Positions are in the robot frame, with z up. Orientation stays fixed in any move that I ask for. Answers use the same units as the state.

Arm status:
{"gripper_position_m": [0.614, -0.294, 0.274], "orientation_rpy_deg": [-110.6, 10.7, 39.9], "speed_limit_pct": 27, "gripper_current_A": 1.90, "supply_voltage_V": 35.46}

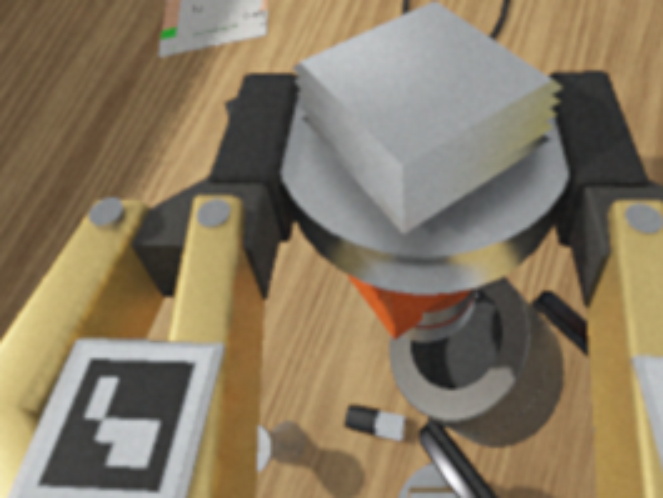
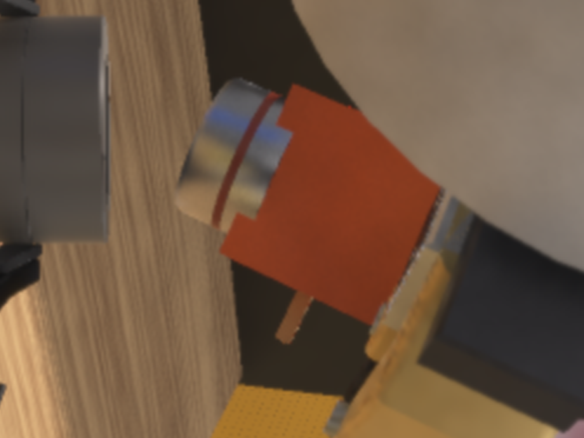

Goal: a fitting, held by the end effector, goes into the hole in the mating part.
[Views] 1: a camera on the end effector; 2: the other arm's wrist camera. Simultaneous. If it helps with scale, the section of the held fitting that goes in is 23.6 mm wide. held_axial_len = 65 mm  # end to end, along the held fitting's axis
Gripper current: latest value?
1.90 A
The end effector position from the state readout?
[0.614, -0.294, 0.274]
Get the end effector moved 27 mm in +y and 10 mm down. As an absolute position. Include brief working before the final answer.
Now at [0.614, -0.294, 0.274]
Move by [0.000, 0.027, -0.010]
x: 0.614 + 0.000 = 0.614
y: -0.294 + 0.027 = -0.267
z: 0.274 - 0.010 = 0.264
Answer: [0.614, -0.267, 0.264]
